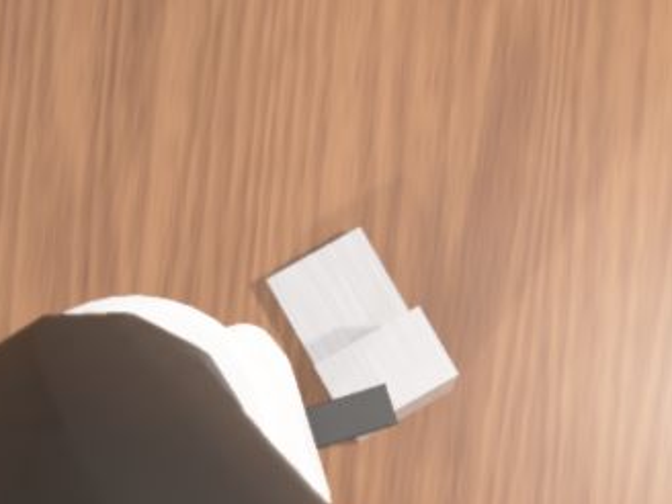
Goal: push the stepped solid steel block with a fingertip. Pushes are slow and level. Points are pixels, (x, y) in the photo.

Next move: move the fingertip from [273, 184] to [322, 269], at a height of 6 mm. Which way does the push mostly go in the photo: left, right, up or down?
down

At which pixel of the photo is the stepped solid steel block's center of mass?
[375, 359]

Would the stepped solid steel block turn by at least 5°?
No.
